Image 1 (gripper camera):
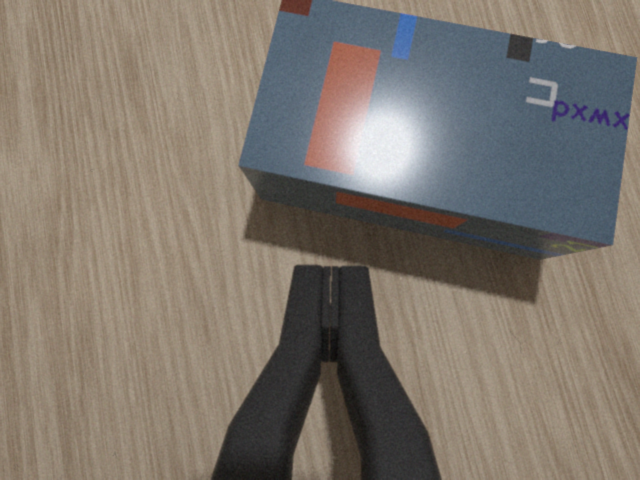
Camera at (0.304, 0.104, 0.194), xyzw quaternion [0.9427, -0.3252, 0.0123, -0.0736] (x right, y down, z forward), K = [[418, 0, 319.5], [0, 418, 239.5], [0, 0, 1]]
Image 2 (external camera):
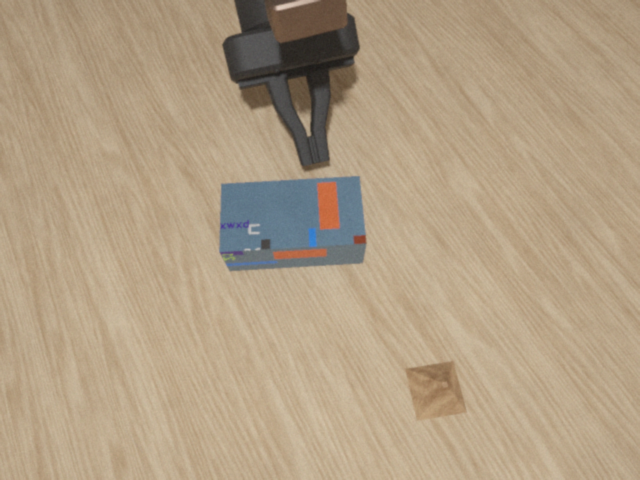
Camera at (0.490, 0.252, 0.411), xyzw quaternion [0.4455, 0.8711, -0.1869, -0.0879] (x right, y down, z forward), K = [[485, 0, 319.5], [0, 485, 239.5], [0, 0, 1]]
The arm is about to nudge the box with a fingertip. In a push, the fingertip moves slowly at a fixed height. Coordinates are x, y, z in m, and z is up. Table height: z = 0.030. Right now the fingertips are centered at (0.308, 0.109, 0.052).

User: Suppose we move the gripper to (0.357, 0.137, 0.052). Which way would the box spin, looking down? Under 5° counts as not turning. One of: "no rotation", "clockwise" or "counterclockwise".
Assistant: clockwise

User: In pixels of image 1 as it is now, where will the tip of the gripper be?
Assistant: (392, 136)

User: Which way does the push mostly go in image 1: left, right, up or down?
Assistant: up

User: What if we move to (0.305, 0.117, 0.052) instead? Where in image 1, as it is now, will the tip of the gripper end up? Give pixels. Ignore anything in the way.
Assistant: (309, 271)

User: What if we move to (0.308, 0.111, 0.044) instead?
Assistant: (326, 280)

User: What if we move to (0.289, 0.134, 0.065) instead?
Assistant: (233, 257)

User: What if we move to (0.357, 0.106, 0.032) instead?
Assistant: (434, 214)
